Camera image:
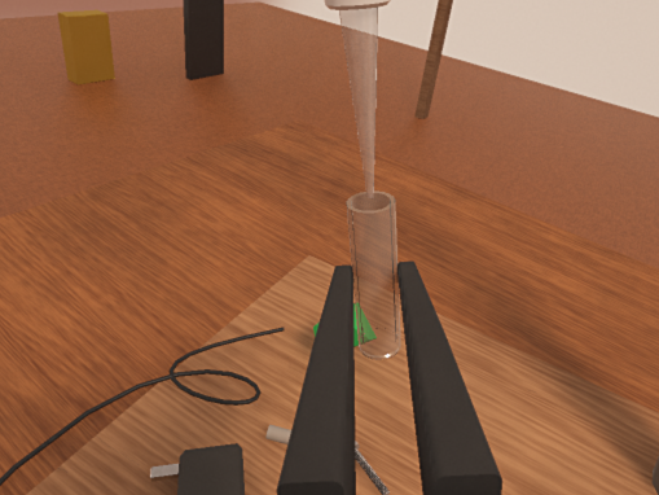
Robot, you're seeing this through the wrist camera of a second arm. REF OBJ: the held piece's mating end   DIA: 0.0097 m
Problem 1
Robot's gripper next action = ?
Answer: It's lined up and straight, so push it straight in.
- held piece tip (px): (370, 196)
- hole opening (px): (370, 201)
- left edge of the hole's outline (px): (350, 202)
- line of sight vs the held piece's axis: 64 degrees
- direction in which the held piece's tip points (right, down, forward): [0.07, 0.89, 0.46]
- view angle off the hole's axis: 64 degrees
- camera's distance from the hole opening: 14.9 cm
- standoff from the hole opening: 1.6 mm
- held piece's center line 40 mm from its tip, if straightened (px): (361, 56)
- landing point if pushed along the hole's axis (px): (370, 201)
